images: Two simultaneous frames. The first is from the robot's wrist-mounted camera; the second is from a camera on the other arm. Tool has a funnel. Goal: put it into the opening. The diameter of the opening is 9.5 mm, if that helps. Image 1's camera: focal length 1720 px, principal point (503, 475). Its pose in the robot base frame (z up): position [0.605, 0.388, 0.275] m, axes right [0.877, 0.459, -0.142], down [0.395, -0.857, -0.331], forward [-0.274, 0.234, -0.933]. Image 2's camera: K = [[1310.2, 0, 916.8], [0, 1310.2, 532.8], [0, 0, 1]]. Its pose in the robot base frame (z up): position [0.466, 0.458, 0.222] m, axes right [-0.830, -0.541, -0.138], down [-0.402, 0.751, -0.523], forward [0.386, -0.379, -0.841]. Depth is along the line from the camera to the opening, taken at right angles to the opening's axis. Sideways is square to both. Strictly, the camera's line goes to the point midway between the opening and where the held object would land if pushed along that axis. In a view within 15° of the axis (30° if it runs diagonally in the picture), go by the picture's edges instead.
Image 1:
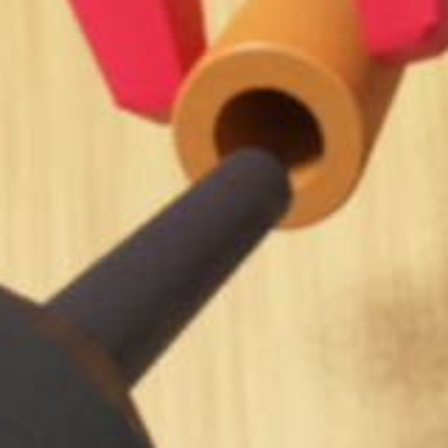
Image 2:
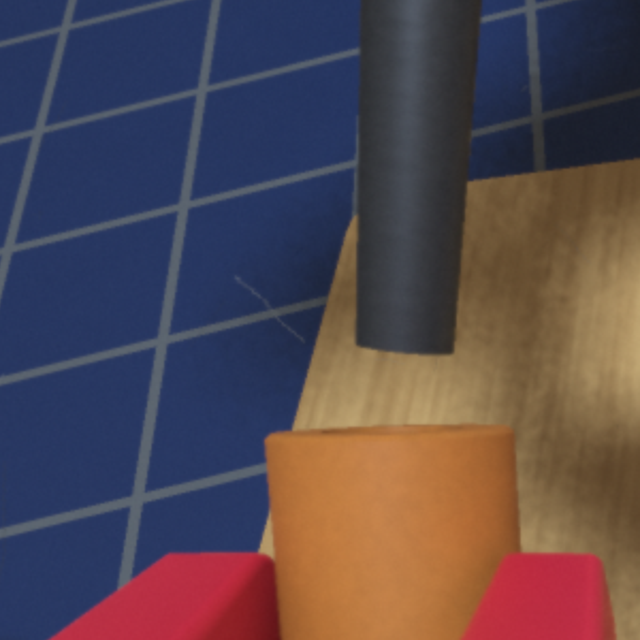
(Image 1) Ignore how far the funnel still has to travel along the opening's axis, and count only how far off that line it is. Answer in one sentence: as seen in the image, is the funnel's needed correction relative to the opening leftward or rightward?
Its needed correction is leftward.

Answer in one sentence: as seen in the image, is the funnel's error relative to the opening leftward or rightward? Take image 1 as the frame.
Its error is rightward.

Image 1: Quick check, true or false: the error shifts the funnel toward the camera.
False

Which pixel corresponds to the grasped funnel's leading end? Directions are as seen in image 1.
(254, 187)

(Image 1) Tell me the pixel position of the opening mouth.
(268, 141)

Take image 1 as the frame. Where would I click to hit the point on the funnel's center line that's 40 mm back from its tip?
(22, 409)

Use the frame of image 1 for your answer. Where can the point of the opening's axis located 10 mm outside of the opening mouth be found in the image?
(243, 186)

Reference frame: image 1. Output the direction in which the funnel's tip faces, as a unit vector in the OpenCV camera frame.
[0.24, -0.49, 0.84]

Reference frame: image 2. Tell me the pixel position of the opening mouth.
(393, 429)

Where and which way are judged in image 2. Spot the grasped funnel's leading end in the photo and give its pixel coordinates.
(405, 348)

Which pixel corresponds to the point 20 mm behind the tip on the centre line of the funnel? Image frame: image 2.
(418, 61)

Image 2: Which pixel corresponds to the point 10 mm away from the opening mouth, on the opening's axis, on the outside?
(383, 288)

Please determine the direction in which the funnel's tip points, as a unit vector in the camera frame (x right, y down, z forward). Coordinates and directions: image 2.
[-0.12, 0.97, 0.20]

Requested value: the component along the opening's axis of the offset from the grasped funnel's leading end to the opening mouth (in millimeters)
5.7 mm

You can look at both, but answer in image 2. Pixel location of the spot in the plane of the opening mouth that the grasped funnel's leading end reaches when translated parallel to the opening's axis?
(410, 428)

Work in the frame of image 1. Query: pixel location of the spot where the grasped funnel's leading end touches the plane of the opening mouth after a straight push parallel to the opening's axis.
(269, 162)
